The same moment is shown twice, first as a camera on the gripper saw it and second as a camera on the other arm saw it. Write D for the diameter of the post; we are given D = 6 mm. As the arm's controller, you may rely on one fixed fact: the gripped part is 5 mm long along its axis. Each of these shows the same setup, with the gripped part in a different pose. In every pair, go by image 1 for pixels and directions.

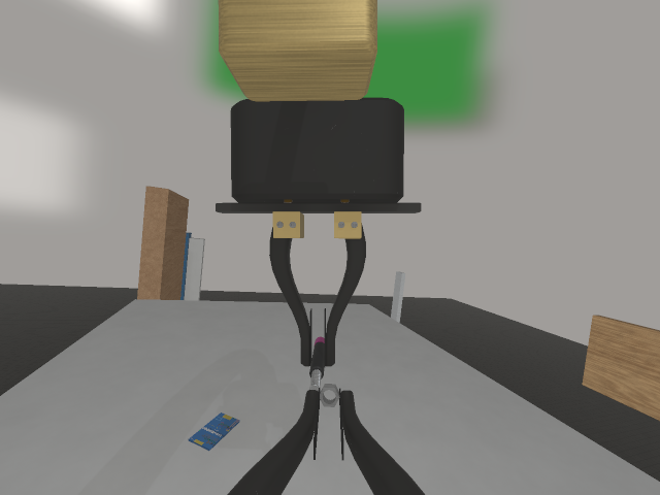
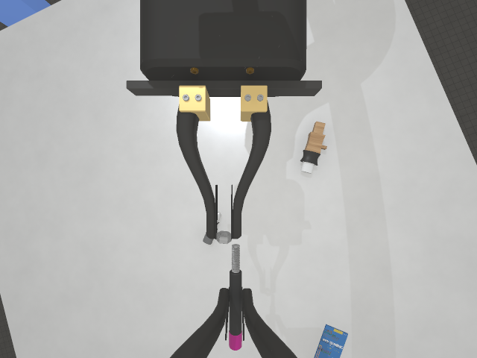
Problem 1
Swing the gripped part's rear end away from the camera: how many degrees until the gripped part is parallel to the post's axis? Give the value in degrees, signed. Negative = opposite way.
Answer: 8
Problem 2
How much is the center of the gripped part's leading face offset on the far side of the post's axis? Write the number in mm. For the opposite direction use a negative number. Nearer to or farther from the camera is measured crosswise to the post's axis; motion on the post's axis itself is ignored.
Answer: -1.2
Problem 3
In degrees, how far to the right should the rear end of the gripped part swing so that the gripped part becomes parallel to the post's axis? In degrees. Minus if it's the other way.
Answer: 6
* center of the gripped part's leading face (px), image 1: [330, 393]

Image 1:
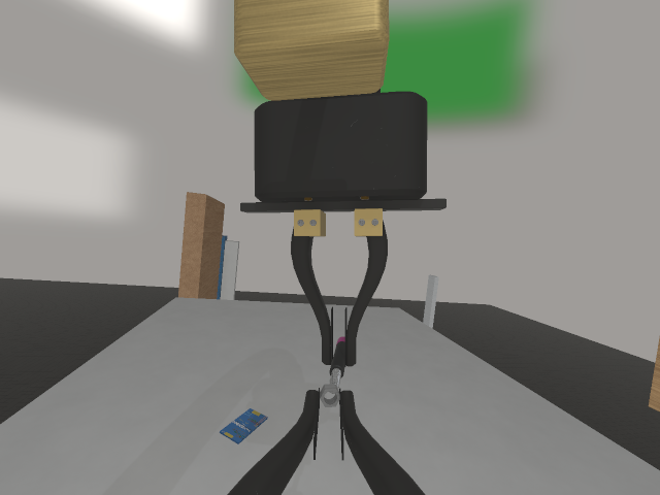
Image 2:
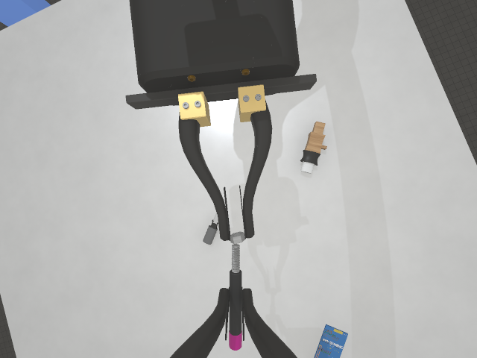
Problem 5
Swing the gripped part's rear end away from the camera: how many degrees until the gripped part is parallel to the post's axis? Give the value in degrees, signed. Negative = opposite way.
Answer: 3
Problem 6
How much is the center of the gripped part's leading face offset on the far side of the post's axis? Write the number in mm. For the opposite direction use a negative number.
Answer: 1.1
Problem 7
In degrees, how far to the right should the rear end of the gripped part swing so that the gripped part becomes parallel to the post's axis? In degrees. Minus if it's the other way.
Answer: -15
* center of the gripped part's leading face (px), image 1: [329, 392]

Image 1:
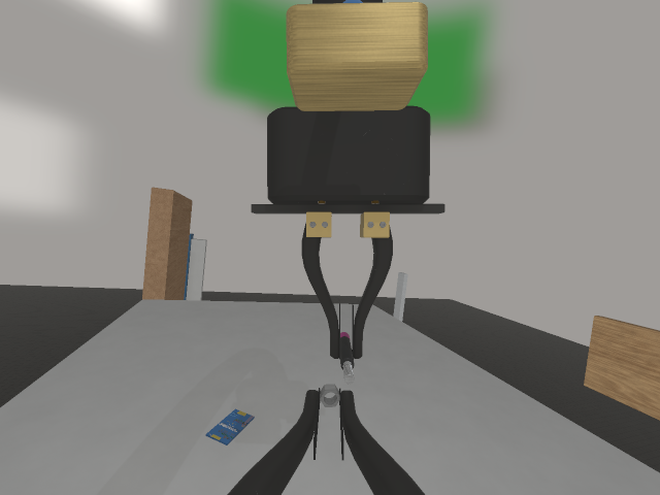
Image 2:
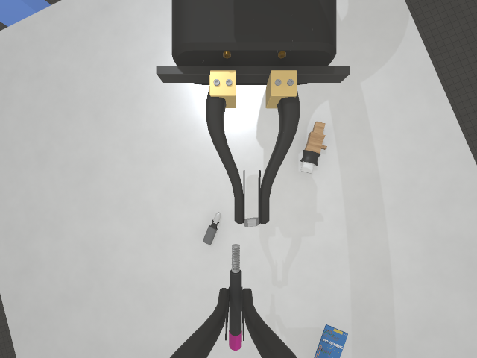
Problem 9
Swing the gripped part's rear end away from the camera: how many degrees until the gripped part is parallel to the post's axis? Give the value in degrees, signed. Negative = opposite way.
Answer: -7
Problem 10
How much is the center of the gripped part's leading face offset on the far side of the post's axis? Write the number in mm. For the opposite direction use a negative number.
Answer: -0.7
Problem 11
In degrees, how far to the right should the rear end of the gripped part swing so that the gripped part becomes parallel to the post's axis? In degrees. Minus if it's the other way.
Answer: -6
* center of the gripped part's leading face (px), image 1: [329, 392]
